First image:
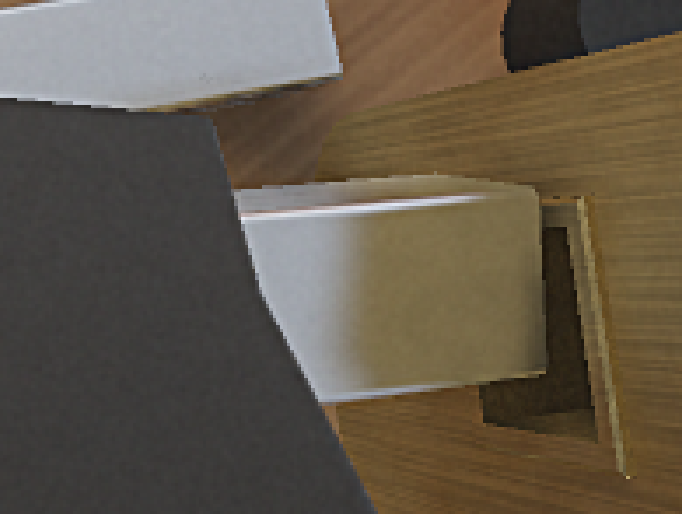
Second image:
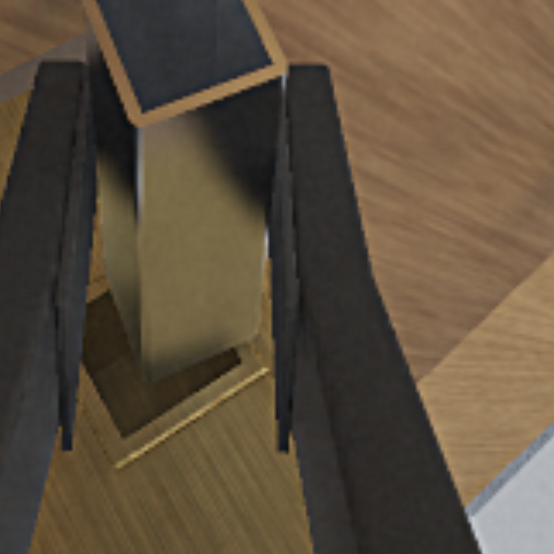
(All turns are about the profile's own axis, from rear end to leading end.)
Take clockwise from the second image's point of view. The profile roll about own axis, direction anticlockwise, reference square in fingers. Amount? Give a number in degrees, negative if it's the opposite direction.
23
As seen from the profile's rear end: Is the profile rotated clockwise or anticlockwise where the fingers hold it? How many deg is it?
23 deg anticlockwise
